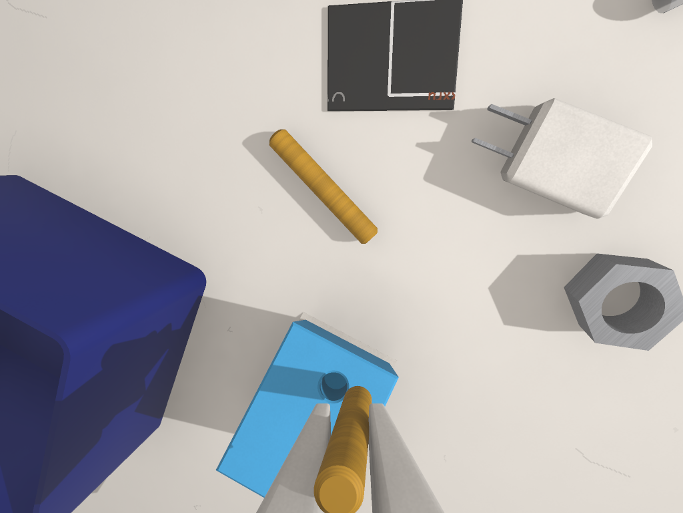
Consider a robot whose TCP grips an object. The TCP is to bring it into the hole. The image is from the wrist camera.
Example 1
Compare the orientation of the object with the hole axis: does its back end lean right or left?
left
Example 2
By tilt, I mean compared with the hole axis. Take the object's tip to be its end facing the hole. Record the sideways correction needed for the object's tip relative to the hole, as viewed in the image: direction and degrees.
Left, 4°
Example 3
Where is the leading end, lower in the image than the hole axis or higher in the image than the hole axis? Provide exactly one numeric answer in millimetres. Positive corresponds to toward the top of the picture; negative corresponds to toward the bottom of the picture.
-2
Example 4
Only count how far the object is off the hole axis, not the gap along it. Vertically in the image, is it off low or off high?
Low
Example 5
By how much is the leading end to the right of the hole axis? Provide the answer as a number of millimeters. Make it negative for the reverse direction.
9
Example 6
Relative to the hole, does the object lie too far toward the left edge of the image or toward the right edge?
It lies too far toward the right edge.
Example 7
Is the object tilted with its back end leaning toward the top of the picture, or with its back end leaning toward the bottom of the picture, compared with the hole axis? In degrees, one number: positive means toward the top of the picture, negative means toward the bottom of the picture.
-4
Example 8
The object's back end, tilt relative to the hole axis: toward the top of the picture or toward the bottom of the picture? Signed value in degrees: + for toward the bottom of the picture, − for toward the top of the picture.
4
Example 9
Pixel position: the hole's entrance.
[333, 386]
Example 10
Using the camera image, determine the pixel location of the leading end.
[358, 399]
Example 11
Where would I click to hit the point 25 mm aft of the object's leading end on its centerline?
[352, 425]
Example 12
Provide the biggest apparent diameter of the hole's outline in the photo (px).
29
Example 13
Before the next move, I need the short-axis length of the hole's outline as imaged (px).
27
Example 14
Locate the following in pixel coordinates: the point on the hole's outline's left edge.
[319, 386]
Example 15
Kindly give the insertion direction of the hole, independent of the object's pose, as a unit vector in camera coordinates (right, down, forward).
[0.02, 0.14, 0.99]
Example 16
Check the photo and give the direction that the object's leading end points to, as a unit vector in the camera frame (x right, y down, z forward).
[0.09, 0.08, 0.99]
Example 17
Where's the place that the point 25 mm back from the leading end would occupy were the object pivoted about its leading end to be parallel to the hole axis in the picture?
[358, 419]
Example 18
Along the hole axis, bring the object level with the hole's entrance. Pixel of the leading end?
[357, 393]
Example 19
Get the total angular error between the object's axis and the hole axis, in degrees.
6
